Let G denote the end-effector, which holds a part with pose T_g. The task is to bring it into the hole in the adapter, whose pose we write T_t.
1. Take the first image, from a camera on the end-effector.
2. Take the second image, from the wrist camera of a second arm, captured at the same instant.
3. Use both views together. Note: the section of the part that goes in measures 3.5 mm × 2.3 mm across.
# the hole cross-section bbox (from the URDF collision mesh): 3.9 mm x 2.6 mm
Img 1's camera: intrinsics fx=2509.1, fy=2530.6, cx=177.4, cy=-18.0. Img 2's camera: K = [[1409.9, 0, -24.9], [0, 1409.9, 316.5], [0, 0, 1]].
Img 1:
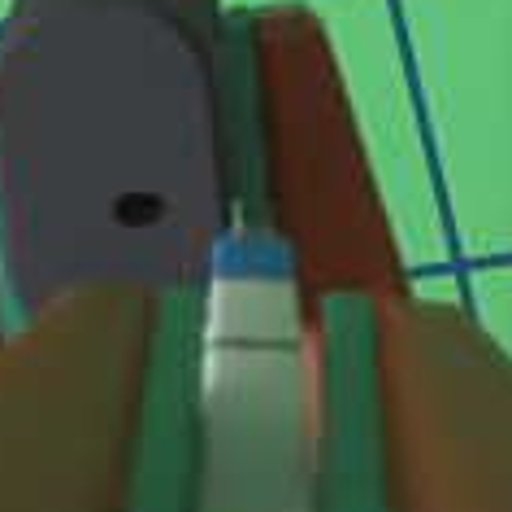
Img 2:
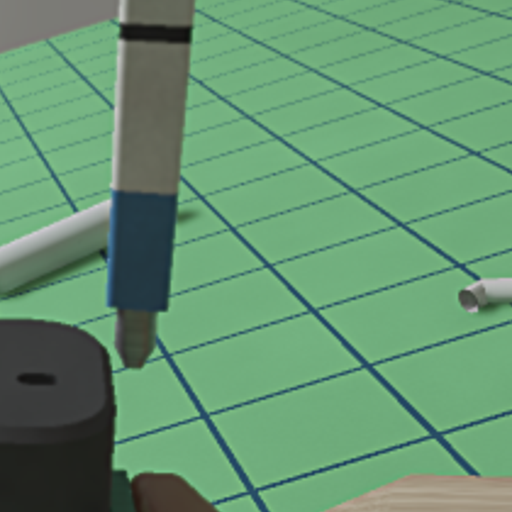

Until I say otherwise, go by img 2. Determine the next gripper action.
Roll the part 8 deg anticlockwise, as seen from its rear end. Shift the part 8.1 mm to the left and 1.5 mm further from the camera. Then guide it straight in.
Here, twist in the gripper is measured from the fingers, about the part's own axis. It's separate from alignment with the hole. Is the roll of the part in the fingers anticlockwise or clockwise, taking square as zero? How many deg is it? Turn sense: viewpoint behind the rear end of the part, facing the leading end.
0 deg
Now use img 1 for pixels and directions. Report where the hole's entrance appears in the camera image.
(138, 210)
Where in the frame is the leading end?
(252, 233)
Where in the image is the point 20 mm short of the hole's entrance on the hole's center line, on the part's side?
(127, 301)
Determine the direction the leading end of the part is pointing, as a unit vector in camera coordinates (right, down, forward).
[0.03, -0.18, 0.98]
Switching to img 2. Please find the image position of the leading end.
(133, 366)
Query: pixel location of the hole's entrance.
(38, 379)
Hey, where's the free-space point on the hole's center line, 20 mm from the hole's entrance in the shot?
(48, 156)
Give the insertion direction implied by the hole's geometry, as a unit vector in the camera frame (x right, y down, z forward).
[-0.03, 0.94, 0.35]
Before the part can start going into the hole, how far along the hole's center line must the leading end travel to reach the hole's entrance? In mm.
2.3 mm
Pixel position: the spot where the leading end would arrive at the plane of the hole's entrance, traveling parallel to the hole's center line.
(131, 391)
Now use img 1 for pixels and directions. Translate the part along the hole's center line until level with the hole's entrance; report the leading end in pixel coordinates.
(252, 223)
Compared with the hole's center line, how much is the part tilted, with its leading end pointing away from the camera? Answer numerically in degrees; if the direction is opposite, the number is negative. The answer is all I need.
1
